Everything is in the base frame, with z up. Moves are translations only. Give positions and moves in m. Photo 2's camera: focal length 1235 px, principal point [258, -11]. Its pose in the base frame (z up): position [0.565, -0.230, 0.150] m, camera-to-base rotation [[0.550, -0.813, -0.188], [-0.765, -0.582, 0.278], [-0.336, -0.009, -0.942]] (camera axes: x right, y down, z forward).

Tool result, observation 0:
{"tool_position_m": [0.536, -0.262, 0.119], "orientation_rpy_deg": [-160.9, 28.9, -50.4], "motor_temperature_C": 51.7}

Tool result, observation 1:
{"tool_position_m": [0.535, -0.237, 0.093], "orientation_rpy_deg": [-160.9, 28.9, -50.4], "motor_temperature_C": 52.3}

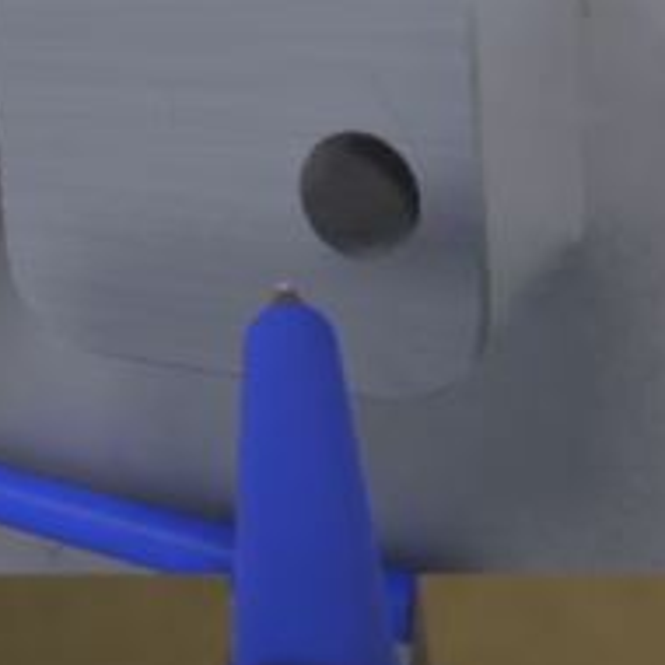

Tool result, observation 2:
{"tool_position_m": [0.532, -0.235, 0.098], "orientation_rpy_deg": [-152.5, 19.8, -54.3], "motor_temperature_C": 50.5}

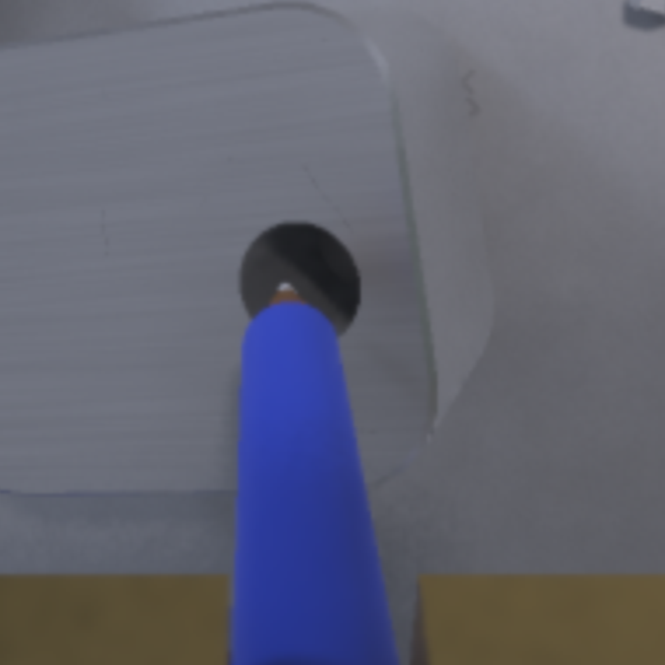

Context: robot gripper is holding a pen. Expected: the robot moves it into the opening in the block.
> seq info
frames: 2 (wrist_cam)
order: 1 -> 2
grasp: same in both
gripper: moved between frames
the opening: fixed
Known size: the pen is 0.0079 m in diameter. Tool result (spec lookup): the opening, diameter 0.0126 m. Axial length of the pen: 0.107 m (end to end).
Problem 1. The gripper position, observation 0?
[0.536, -0.262, 0.119]
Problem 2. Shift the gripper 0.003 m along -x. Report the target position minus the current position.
[-0.003, 0.000, 0.000]
